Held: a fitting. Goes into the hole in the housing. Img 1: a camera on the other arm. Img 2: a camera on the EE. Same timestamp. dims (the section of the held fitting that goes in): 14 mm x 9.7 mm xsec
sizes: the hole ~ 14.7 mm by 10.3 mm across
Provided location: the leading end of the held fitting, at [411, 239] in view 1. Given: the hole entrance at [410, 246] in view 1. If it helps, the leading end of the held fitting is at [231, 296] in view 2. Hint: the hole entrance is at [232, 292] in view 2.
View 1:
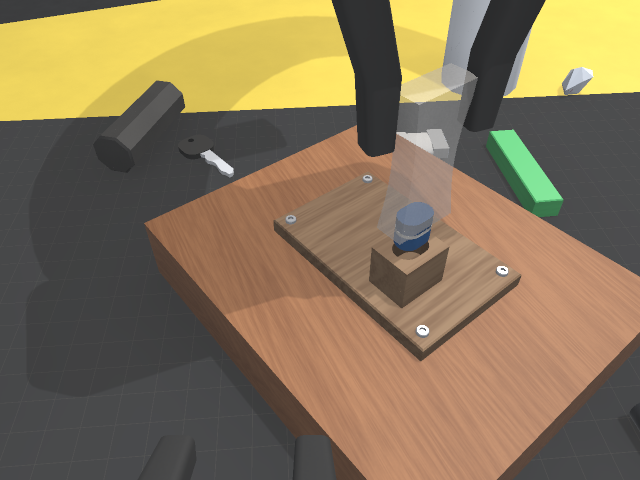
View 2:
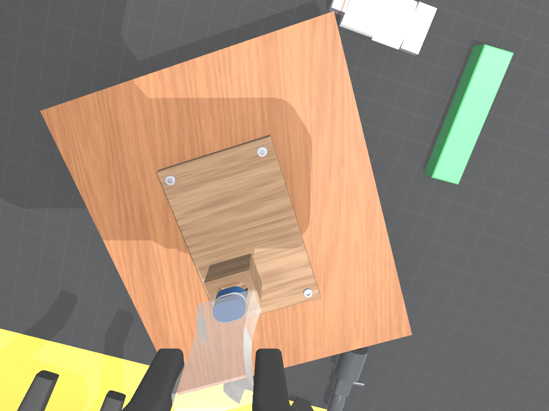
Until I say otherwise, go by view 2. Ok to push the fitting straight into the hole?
Yes. It's lined up and straight, so push it straight in.

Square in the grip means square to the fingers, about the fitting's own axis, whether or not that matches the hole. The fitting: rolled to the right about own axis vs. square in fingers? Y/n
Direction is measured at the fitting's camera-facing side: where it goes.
No
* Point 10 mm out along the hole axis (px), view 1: [413, 226]
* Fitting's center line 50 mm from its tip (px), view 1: [430, 115]
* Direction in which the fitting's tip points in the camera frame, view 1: [0.00, 0.73, 0.69]
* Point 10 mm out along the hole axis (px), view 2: [230, 304]
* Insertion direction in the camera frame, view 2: [0.00, -0.31, 0.95]
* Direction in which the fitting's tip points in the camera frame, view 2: [-0.01, -0.31, 0.95]
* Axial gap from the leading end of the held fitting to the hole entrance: 3.5 mm
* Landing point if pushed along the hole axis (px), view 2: [232, 292]
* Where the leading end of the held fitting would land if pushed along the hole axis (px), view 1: [410, 246]
